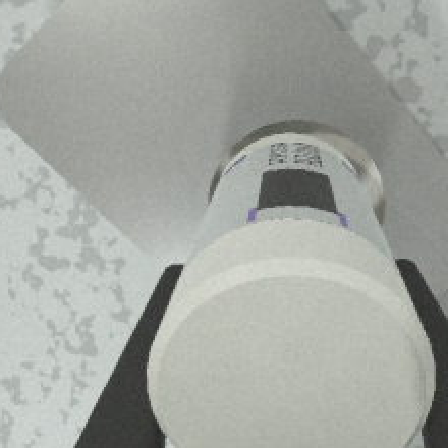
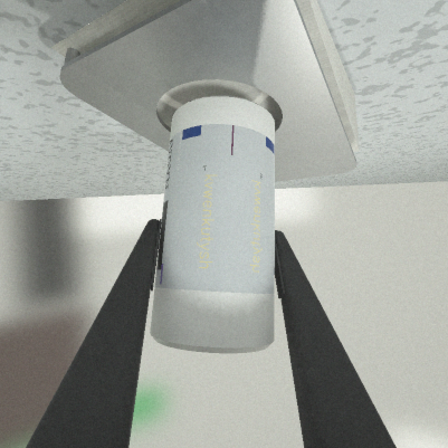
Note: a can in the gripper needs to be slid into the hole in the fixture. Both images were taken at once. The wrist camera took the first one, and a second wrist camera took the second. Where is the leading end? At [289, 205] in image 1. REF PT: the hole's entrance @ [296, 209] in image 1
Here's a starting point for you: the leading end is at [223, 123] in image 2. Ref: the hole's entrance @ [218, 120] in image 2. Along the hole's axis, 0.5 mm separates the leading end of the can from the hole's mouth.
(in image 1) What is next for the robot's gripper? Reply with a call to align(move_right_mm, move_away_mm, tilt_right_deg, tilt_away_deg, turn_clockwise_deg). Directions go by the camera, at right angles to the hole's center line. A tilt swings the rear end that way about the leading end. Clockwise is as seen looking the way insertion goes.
align(2.2, 1.6, 0, -1, 0)
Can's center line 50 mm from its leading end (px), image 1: [290, 276]
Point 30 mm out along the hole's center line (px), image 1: [299, 245]
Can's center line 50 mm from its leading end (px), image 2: [217, 231]
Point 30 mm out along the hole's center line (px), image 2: [214, 183]
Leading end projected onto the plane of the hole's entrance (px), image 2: [223, 122]
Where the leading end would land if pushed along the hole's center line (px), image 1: [289, 204]
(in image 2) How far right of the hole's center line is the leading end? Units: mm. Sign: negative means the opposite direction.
+2
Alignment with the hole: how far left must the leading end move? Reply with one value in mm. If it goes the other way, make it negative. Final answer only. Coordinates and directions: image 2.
+2
